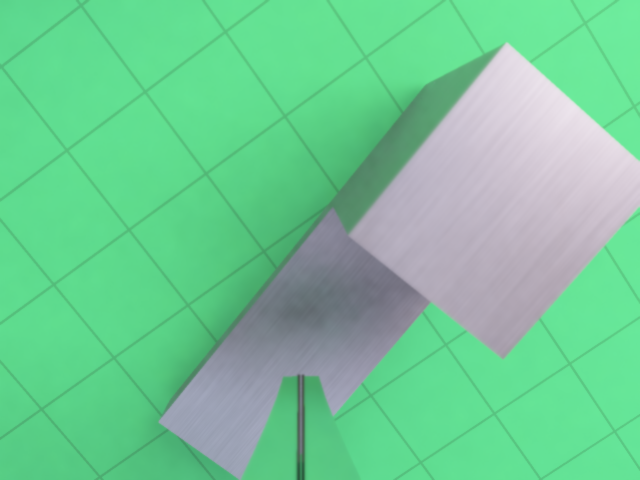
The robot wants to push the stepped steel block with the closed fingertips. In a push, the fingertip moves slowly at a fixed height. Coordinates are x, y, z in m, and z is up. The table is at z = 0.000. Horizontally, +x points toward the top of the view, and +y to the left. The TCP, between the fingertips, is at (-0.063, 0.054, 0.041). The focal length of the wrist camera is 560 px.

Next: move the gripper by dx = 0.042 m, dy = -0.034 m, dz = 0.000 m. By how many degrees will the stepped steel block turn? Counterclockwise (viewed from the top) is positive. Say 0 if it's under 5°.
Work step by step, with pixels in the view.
The push goes from (301, 392) to (447, 216).
In the view, it goes mostly up.
The center of mass is at (403, 245). Projected to the push's height, it's at (416, 257).
The push's line passes through the center of mass.
Pushing up, through the center of mass, slides it with almost no turn.
Answer: 0

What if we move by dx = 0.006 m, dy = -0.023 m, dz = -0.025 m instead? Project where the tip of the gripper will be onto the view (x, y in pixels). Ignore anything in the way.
(381, 334)

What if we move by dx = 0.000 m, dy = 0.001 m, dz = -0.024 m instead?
(299, 354)

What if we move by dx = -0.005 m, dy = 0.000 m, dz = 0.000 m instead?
(301, 413)

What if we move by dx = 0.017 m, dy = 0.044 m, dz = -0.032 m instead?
(148, 290)

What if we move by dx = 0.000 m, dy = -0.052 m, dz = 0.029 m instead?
(574, 452)
